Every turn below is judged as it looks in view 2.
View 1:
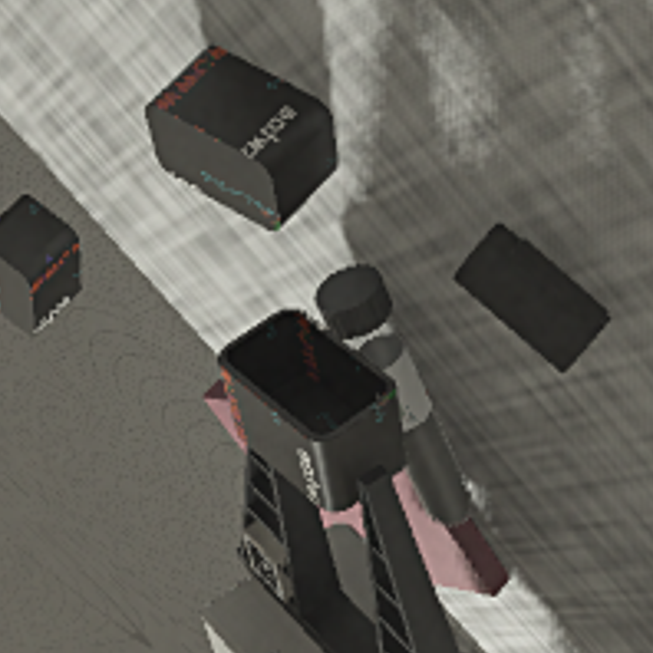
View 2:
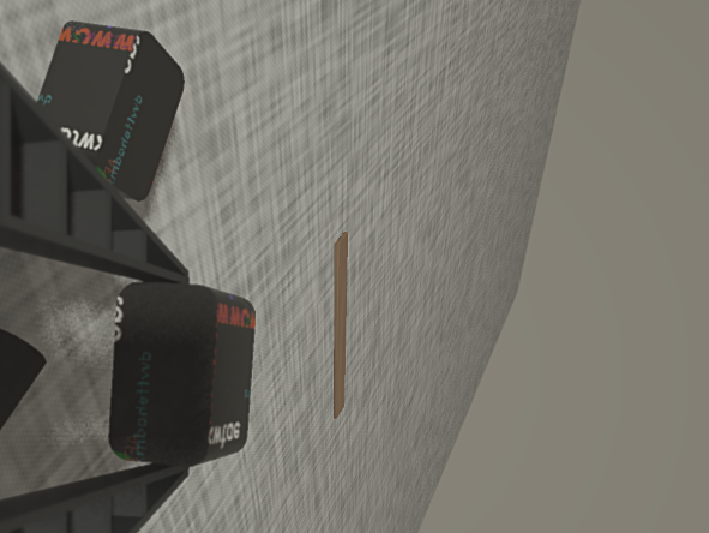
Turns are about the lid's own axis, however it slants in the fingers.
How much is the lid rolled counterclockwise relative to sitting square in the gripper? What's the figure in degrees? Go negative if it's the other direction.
-4
